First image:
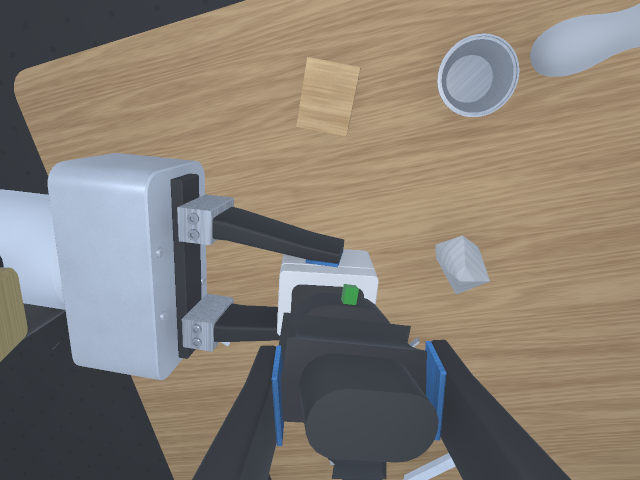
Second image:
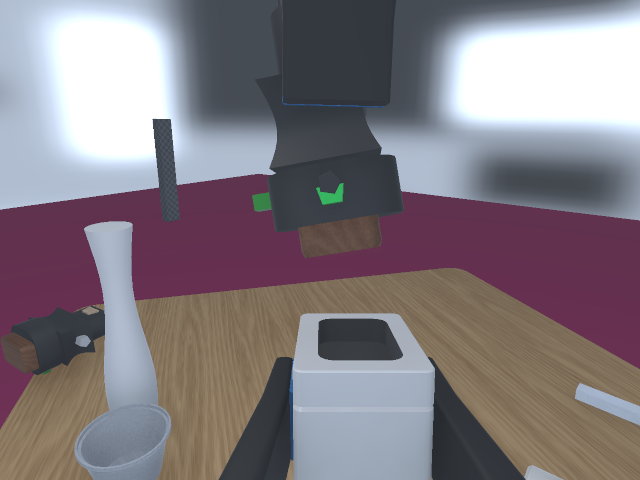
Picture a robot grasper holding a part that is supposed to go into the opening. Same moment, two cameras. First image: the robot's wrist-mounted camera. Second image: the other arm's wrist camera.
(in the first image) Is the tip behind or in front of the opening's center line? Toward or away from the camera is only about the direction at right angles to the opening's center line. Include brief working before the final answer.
The first image: tip at [332, 330], opening at [326, 307]
The second image: tip at [344, 249], opening at [356, 336]
Let g be the gap along the axis, d the offset away from the first image's camera, and s the offset to the right in the first image
s ≈ 1.5 mm
In the first image it looks 9.1 mm out along the axis: 0.47 g + 0.88 d - 0.01 s = 9.1
In the second image it looks 23.9 mm out along the axis: 0.94 g + 0.08 d + 0.33 s = 23.9
Solving: g = 25.2 mm, d = -3.1 mm
Answer: in front
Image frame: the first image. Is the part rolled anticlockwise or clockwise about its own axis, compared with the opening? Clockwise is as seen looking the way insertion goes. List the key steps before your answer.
Across its tip, its midline runs from [294, 326] to [368, 333]
Matched to the opening, that would run from [294, 329] to [368, 330]
So it's rolled about 6° clockwise
Answer: clockwise
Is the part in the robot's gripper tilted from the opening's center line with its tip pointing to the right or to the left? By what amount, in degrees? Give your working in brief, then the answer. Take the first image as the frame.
Tip at [332, 330]
50 mm back along its center line: [361, 399]
If it were straight, that would be at [340, 423]
The difference has a component of 23.2 px to the right
At about 3.53 px/mm, that's 23.2 / 3.53 = 6.6 mm
Its back end leans asin(6.6 / 50) = 8° that way, so its tip points to the left
Answer: 8° left
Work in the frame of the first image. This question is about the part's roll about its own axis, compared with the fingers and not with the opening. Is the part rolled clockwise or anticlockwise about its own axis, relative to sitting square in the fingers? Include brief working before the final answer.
Across its tip, its midline runs from [294, 326] to [368, 333]
Square in the fingers, that would run from [294, 333] to [368, 327]
So it's rolled about 11° clockwise
Answer: clockwise
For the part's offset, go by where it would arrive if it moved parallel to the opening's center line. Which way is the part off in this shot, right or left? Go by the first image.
It's off to the right.
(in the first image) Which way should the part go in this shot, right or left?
It should go left.
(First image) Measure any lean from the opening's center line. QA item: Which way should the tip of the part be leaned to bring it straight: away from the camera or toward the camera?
The tip should be leaned 8° toward the camera.
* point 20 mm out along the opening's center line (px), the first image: [328, 330]
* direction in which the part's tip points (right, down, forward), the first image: [-0.14, -0.17, 0.98]
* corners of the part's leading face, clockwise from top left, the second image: [303, 258], [317, 252], [377, 242], [381, 246]
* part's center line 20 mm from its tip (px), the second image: [333, 180]
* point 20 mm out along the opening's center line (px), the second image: [356, 268]
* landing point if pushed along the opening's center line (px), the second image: [344, 335]
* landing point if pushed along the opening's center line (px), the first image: [329, 300]
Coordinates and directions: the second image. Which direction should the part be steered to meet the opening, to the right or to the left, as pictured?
It should be steered to the right.
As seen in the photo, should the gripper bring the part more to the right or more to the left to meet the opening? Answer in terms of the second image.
It should bring it more to the right.
